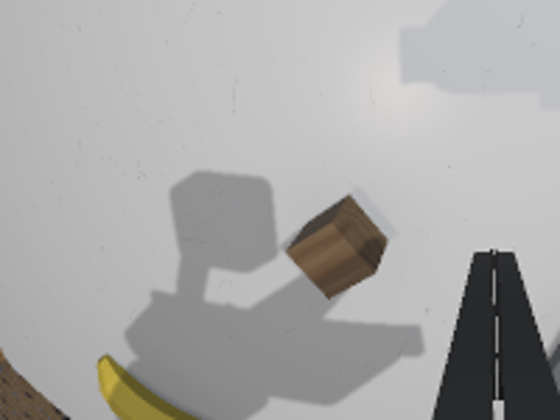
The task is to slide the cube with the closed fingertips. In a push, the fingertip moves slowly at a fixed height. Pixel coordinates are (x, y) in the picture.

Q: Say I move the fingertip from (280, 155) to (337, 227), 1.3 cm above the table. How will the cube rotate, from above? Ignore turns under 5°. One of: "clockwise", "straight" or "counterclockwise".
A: clockwise
